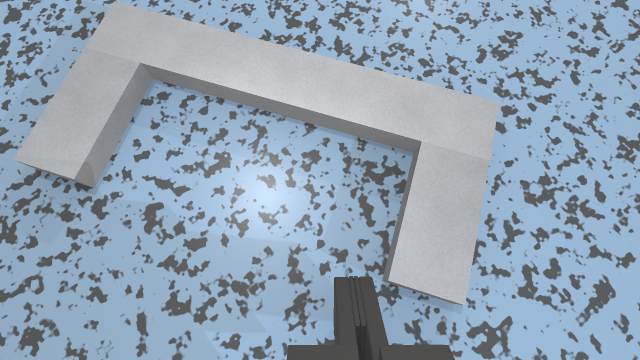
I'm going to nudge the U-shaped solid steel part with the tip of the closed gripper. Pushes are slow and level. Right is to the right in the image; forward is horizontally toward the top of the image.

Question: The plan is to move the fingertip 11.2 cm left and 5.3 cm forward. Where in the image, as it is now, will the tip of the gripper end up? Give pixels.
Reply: (42, 145)

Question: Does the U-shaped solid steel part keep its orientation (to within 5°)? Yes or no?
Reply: No
